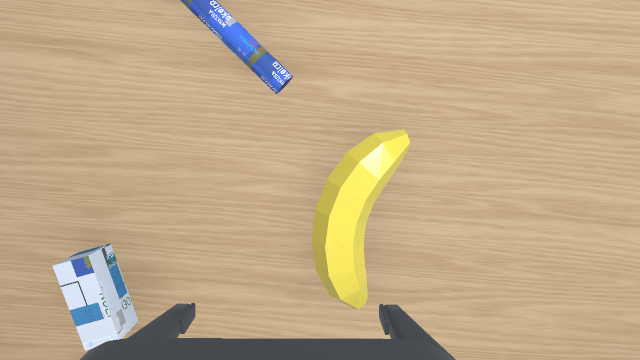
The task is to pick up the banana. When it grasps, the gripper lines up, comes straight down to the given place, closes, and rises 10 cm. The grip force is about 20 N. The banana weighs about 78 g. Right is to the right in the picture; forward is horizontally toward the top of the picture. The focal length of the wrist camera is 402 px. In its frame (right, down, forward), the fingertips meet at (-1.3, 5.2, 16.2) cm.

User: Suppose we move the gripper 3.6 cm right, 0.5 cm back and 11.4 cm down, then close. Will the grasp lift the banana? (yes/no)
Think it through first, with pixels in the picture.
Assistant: Open fingertips: (296, 242) and (404, 243)
Their height above the table: 0.9 cm
Way in: clear.
The fingers overlap it by 2.1 cm from their tips.
Width at the pads: 3.6 cm
Once gripped, the pads press on it about 10° from head-on.
Weight: about 78 g
Center of mass: (351, 217), 2.1 cm horizontally from the middle of where it's gripped
The pads can hold that.
Answer: yes
